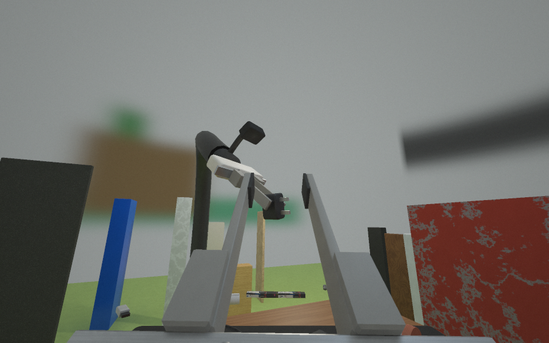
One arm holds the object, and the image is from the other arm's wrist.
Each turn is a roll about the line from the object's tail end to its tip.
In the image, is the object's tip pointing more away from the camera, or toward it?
Toward
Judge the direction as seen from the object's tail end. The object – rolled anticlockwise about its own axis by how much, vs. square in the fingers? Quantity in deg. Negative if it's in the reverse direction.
-13
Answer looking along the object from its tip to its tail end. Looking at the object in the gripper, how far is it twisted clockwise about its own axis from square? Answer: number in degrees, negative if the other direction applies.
-13
